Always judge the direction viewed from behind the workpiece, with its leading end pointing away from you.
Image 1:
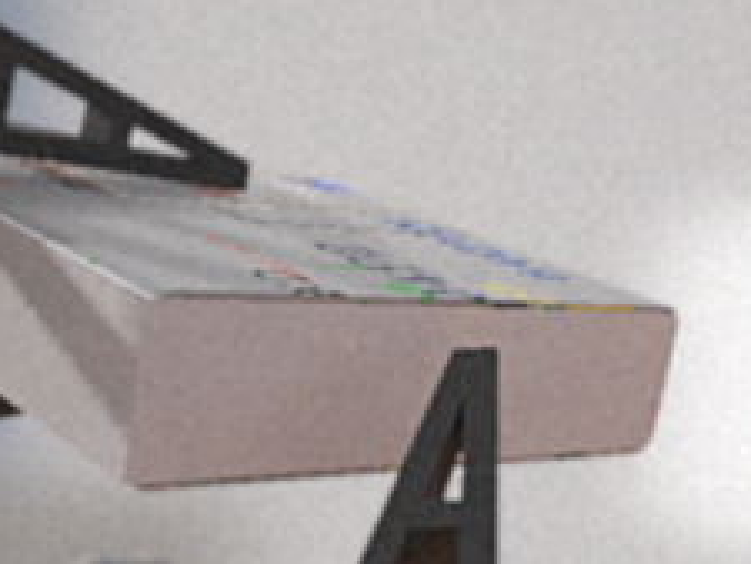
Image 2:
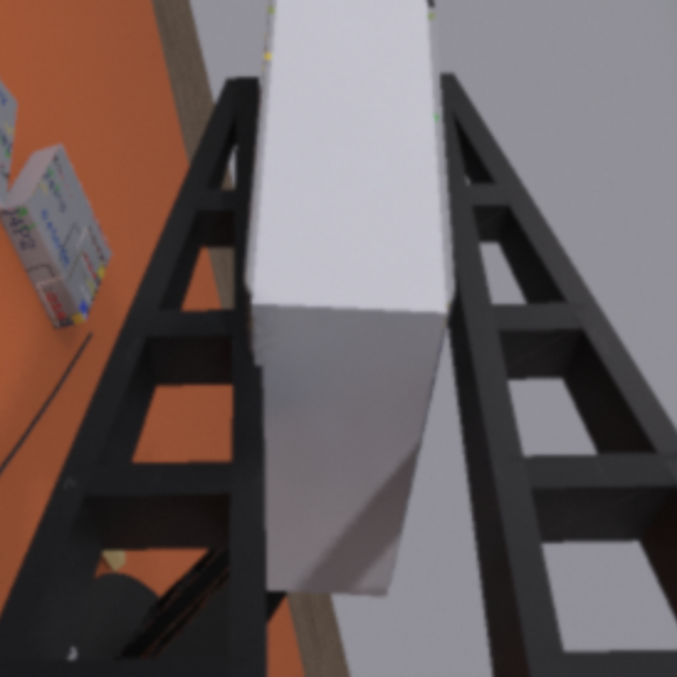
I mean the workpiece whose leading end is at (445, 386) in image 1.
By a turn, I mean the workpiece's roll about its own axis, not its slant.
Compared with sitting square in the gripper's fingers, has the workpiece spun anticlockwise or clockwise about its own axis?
clockwise
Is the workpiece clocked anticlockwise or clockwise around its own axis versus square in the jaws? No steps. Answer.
clockwise
